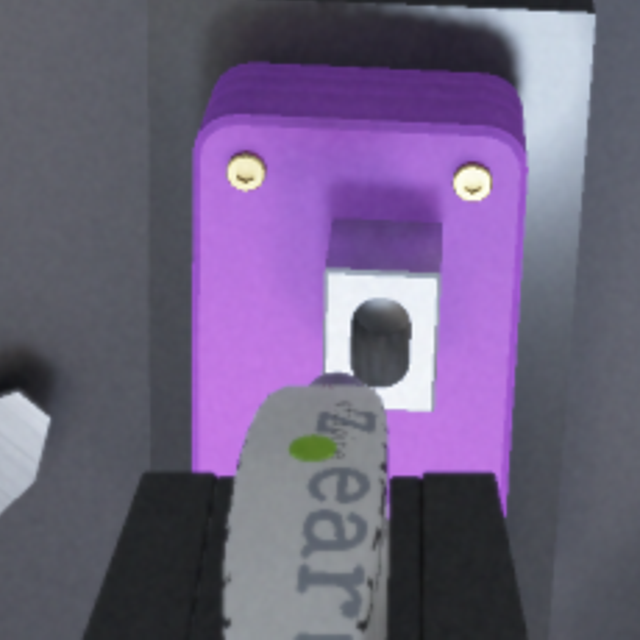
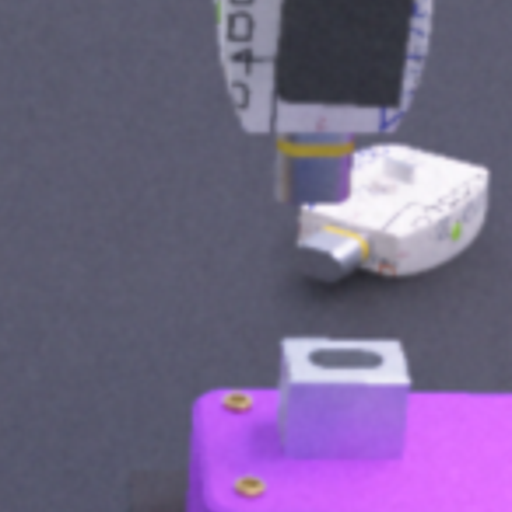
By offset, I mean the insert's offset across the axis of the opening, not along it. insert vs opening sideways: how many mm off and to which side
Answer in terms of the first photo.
3.1 mm, left

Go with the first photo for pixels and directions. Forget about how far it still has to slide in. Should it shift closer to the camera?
No

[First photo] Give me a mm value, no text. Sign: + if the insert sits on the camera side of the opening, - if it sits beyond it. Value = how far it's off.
5.7

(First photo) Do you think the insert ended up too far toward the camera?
Yes
